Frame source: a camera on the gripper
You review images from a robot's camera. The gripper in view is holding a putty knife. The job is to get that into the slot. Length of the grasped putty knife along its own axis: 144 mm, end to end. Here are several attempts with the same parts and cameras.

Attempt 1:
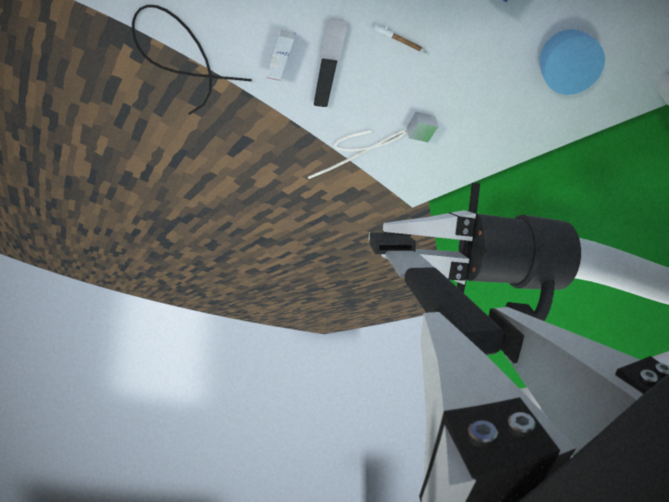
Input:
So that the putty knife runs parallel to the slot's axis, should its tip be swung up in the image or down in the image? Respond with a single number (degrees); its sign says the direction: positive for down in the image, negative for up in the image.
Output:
0

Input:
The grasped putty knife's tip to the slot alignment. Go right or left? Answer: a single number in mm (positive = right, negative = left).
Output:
0.0

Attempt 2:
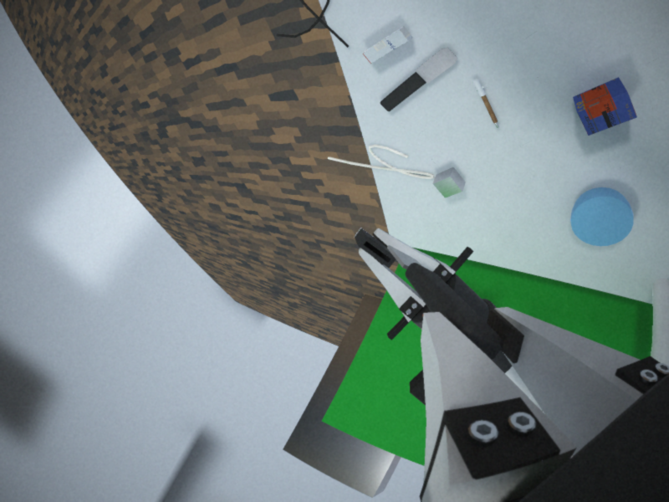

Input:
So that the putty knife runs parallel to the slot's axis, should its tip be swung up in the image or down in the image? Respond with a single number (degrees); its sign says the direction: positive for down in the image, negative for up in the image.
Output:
0

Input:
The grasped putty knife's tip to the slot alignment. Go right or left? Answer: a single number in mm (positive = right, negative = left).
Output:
-13.6

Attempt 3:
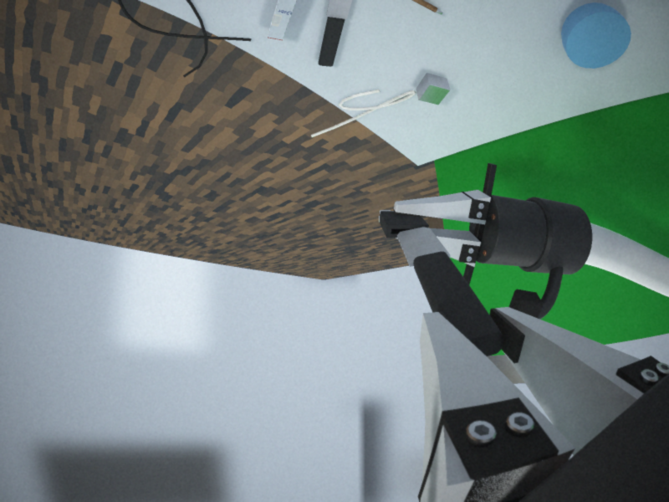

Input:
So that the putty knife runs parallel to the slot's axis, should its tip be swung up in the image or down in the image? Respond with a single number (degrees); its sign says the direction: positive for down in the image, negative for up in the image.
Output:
-2

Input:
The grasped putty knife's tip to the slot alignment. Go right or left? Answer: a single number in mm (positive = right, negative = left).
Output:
-0.9

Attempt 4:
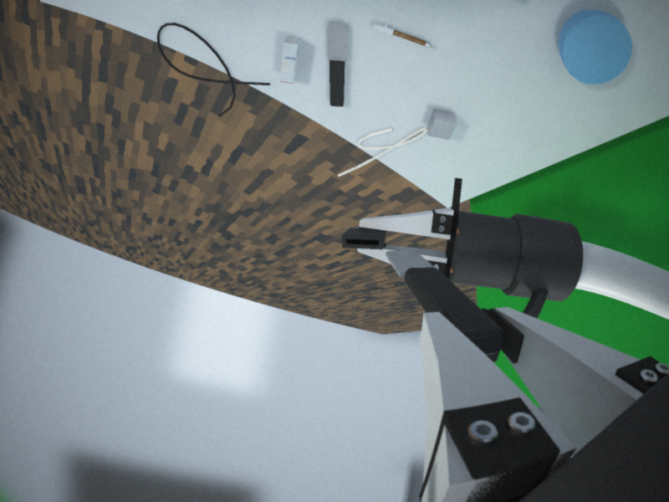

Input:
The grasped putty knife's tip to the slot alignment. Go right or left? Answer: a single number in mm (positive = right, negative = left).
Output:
-31.0

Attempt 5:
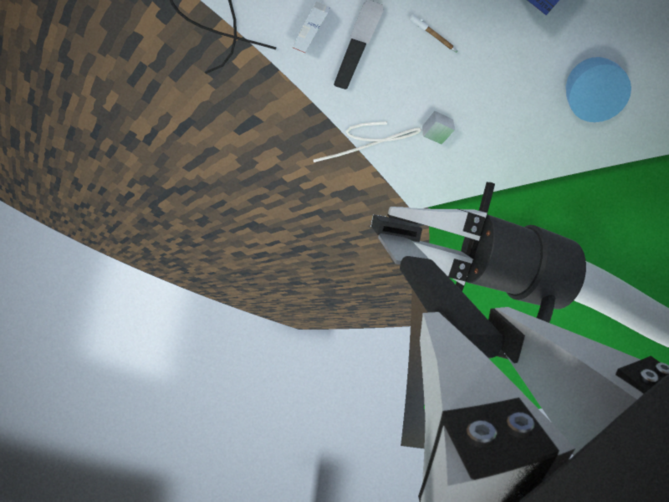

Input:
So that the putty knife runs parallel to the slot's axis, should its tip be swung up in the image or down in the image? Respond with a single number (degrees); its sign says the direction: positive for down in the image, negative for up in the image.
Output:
5

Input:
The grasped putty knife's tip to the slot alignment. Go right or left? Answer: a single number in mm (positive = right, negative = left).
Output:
6.4

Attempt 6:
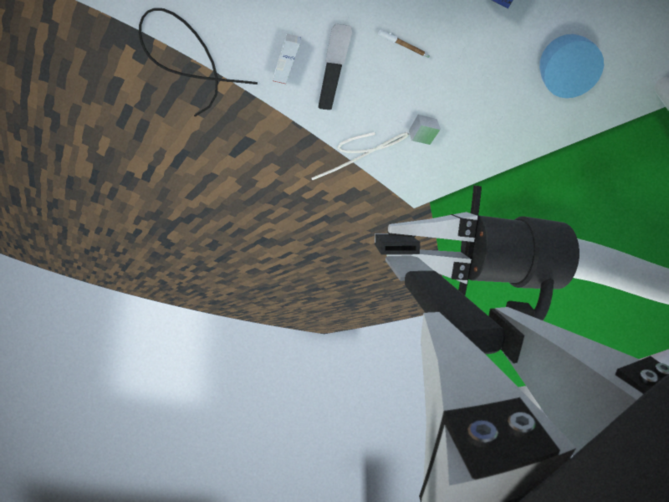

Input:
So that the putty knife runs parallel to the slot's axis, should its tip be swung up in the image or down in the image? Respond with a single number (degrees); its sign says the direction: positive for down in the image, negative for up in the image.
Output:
-2

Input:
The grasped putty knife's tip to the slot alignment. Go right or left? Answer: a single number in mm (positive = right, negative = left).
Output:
6.3

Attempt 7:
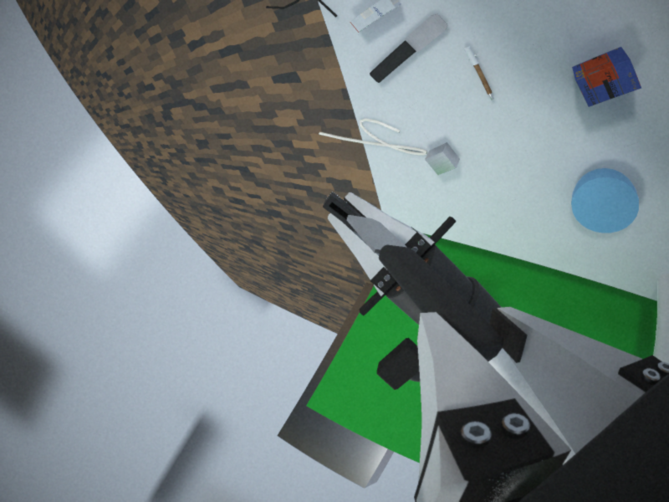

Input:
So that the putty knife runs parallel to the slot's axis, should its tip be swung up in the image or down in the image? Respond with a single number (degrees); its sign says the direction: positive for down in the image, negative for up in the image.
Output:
10

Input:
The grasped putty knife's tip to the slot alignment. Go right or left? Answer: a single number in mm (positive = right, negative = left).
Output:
-11.1

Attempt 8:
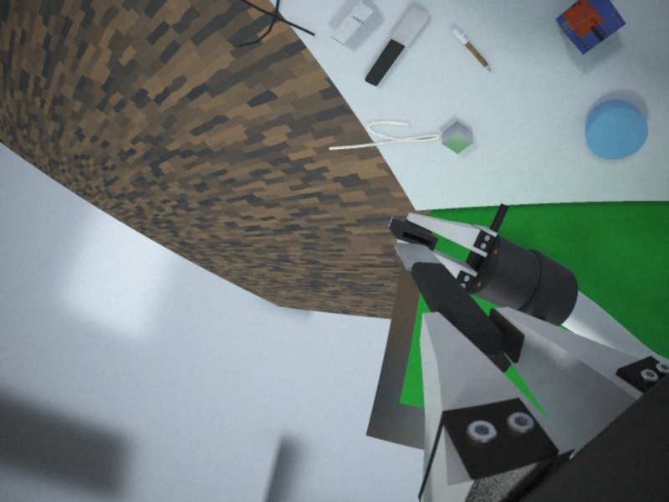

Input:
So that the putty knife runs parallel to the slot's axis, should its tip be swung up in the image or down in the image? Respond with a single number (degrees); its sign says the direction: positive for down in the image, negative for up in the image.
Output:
-1

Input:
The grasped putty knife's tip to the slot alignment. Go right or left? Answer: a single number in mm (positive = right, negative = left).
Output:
10.7
